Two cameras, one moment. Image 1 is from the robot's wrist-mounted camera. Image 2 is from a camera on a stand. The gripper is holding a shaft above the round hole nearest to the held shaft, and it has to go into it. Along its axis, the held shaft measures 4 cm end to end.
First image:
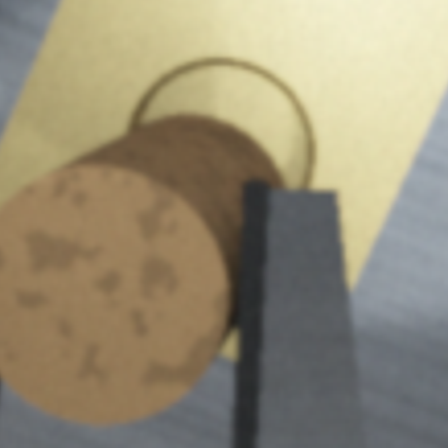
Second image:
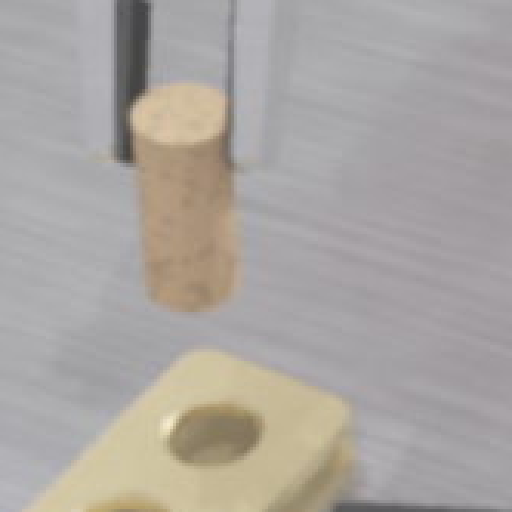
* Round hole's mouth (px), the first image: x=220, y=153
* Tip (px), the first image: x=189, y=214
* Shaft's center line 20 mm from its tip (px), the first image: x=149, y=250
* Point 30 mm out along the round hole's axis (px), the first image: x=198, y=191
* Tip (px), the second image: x=191, y=281
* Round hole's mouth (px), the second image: x=213, y=431
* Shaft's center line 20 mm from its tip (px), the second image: x=186, y=200
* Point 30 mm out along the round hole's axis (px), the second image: x=194, y=317
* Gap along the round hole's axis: 38.1 mm
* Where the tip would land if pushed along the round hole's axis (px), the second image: x=214, y=427
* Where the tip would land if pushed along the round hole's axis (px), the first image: x=218, y=162

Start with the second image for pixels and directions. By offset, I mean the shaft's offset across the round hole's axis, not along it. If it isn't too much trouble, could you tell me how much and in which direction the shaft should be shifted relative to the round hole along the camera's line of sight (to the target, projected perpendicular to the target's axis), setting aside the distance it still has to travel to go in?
0.9 mm toward the camera

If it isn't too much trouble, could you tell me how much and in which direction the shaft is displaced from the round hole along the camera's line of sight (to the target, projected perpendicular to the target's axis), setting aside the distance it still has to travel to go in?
0.9 mm away from the camera

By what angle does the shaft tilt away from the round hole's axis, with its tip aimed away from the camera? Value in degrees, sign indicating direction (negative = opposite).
2

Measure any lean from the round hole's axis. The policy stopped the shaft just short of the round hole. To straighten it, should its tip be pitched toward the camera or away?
Its tip should be pitched toward the camera.

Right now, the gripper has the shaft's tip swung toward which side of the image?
Left

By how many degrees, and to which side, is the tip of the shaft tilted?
4° to the left

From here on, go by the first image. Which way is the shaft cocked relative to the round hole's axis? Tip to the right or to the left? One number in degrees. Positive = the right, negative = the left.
4
